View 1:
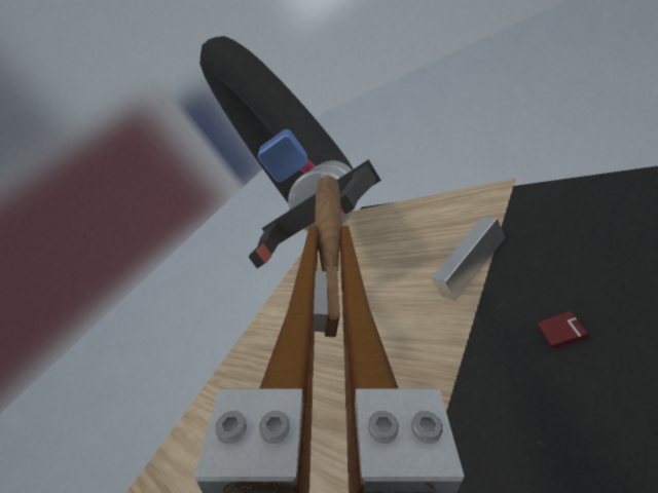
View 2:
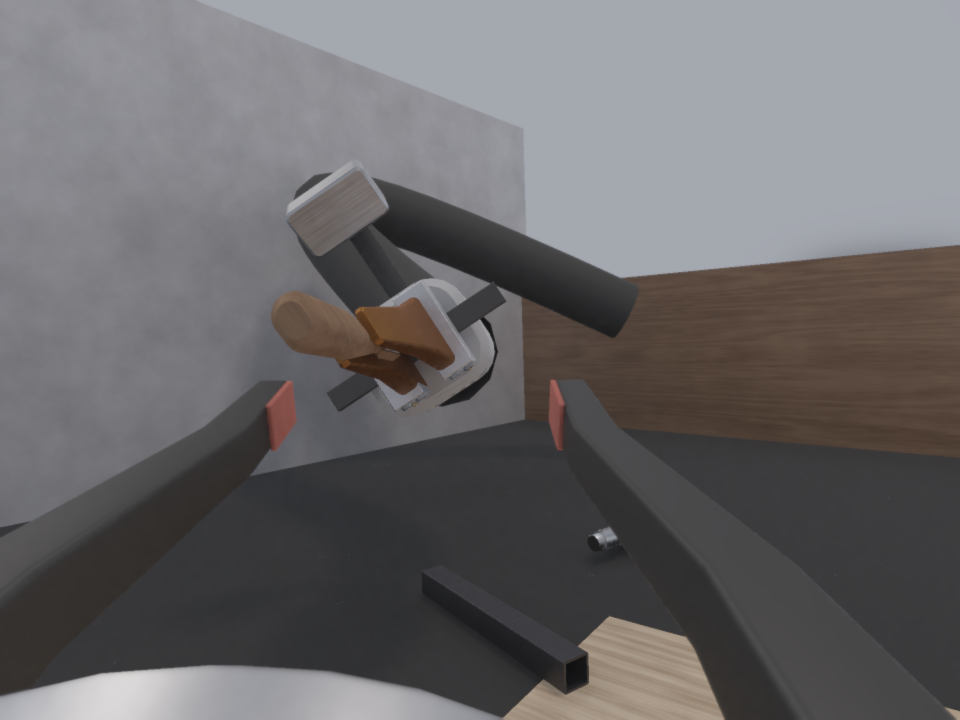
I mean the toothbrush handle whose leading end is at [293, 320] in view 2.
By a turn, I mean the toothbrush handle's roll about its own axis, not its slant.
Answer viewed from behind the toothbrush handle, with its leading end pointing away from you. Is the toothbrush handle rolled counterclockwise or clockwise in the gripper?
clockwise
